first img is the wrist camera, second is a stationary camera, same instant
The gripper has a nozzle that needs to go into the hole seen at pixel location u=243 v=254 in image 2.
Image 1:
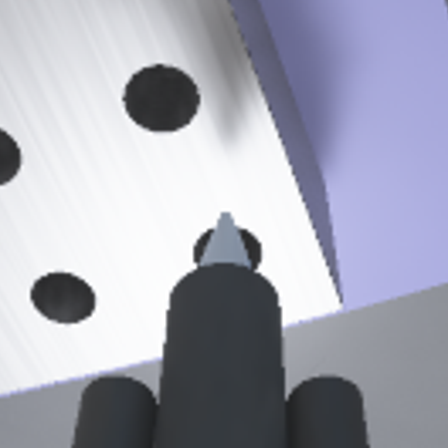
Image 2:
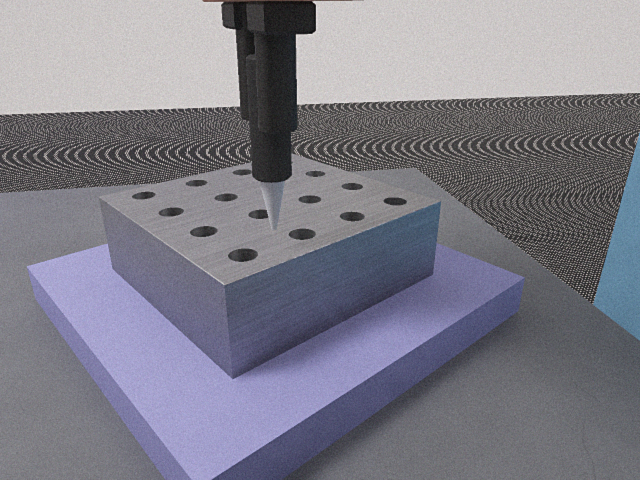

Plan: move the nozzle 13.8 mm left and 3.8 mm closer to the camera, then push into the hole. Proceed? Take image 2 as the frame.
Yes. It's already straight, so go ahead.
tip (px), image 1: (226, 216)
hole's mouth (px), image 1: (227, 254)
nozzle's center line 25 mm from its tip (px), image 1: (224, 310)
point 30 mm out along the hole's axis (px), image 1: (225, 362)
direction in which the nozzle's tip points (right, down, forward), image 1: [0.02, -0.45, 0.89]
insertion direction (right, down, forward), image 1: [0.02, -0.45, 0.89]
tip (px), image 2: (274, 229)
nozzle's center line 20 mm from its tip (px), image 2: (272, 185)
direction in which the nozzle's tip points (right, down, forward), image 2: [0.00, 0.91, 0.42]
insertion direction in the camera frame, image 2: [0.00, 0.91, 0.42]
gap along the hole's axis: 9.7 mm
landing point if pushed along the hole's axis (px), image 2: (274, 249)
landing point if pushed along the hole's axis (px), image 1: (227, 186)
